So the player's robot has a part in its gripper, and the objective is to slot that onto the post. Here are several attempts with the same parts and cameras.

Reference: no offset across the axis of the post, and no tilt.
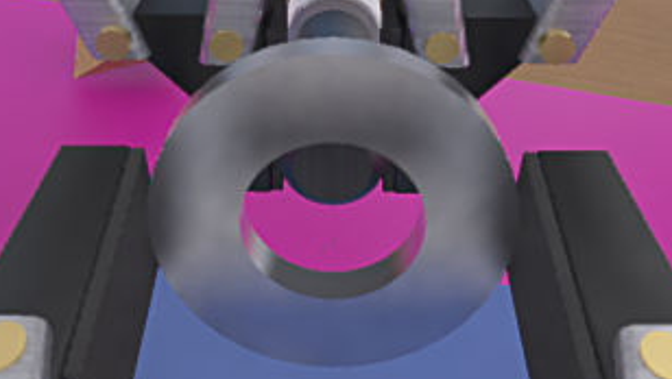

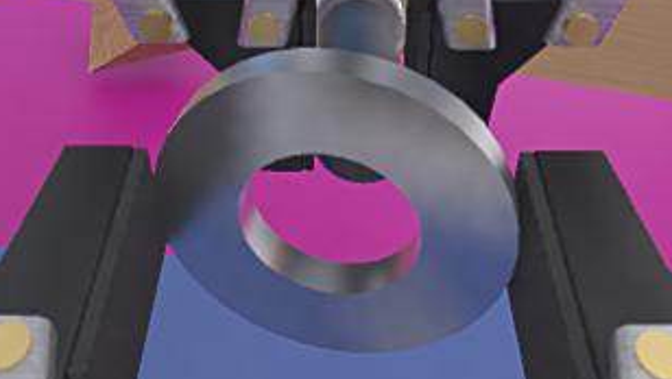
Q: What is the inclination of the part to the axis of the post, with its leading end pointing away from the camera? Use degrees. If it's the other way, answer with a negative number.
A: -8
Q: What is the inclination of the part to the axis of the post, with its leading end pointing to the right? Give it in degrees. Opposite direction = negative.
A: 11
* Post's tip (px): [364, 146]

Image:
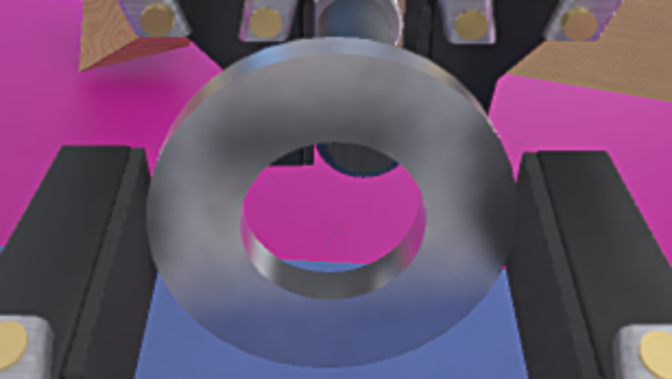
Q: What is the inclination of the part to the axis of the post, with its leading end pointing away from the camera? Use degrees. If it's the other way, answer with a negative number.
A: 0
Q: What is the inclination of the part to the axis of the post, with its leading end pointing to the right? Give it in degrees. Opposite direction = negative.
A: -2
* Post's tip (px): [365, 140]

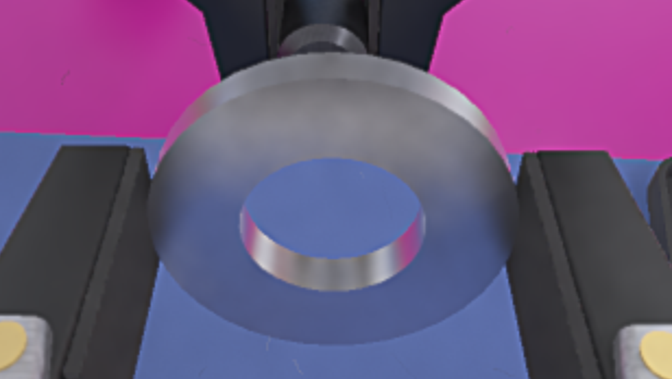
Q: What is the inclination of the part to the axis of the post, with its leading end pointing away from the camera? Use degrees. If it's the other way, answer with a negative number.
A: 0
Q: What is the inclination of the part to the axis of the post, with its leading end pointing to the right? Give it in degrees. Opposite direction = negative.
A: 0
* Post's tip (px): [322, 69]

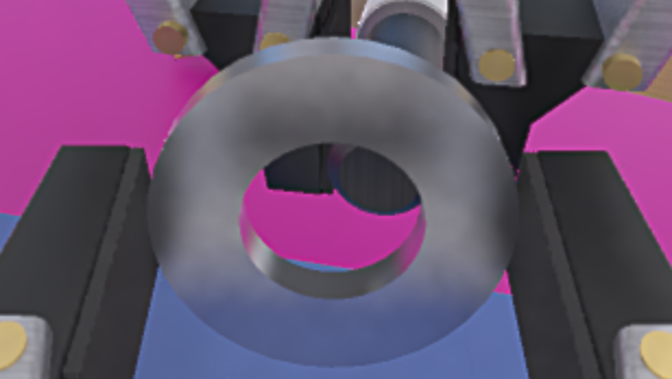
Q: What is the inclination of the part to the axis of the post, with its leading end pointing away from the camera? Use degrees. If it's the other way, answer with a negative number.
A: 3
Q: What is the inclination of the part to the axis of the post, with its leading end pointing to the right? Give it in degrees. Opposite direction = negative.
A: -9
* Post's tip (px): [379, 178]

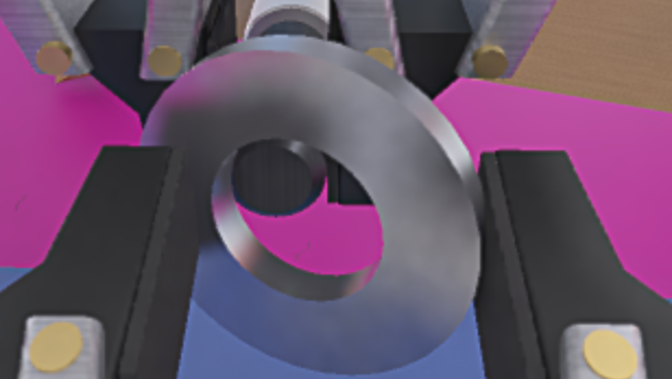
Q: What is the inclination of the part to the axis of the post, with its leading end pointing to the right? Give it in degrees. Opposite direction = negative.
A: 20
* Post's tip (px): [273, 180]

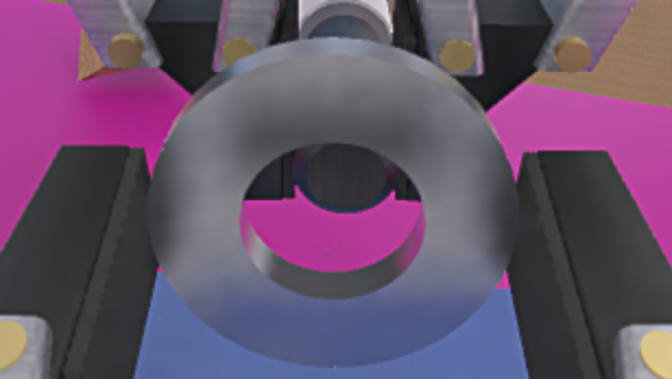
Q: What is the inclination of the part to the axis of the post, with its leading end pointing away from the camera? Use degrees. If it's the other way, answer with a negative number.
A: 0
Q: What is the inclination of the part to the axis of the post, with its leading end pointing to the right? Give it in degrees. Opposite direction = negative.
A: 0
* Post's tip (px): [346, 176]

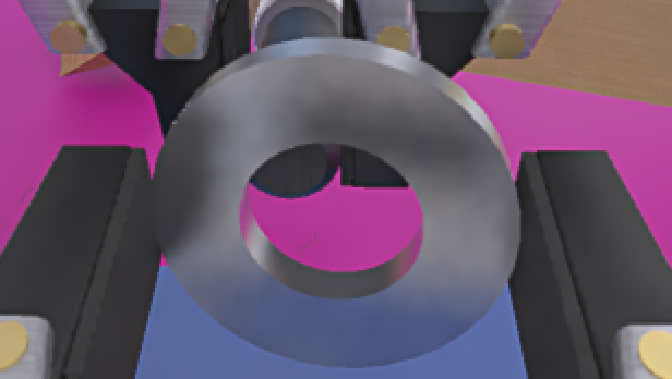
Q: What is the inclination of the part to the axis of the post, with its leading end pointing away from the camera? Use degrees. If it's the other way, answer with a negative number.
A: -1
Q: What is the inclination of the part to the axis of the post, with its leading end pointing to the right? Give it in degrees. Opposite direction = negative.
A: 6
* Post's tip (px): [288, 161]
